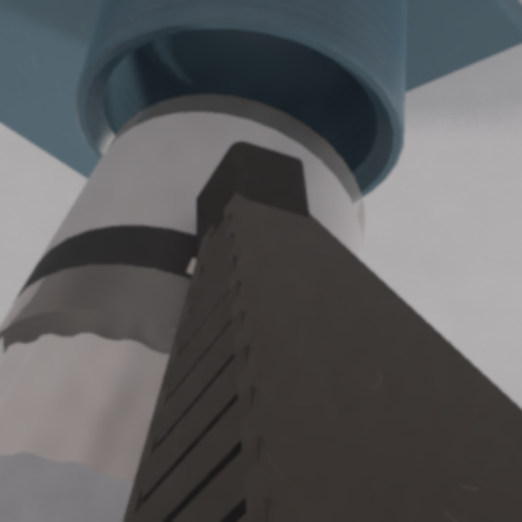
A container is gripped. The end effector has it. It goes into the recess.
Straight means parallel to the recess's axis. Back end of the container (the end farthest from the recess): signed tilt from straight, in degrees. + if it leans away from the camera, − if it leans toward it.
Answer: -16°

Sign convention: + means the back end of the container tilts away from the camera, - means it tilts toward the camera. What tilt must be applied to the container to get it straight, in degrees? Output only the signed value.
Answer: +16

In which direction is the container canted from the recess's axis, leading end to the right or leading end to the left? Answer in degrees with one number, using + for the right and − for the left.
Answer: +9

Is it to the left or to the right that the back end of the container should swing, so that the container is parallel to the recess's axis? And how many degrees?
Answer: 9 degrees right

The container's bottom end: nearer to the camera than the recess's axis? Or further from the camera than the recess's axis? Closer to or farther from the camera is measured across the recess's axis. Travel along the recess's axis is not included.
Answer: Further

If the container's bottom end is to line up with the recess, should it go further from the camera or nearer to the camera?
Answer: Nearer

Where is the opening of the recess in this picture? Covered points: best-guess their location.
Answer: (237, 136)

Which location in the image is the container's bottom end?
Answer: (234, 198)

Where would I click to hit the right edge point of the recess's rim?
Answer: (373, 155)

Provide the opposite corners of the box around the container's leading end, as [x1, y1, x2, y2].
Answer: [124, 100, 351, 284]

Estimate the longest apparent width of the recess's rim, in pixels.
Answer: 278

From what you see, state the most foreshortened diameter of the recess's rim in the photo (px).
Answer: 166

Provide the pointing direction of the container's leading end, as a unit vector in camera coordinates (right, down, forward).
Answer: [0.26, -0.60, 0.76]

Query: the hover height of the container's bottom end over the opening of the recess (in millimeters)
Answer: 7.2

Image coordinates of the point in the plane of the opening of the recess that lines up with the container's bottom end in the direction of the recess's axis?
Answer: (241, 152)
